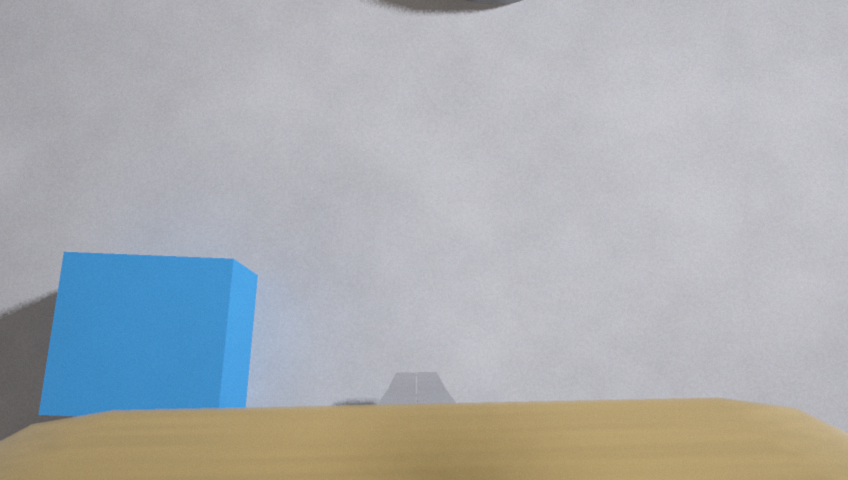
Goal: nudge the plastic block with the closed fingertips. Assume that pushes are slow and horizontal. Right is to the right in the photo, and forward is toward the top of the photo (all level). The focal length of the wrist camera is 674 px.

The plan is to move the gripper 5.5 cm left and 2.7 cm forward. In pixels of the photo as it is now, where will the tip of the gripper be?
(196, 269)

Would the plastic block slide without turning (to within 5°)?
No

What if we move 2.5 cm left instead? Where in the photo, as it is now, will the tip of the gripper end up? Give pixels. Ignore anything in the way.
(314, 379)
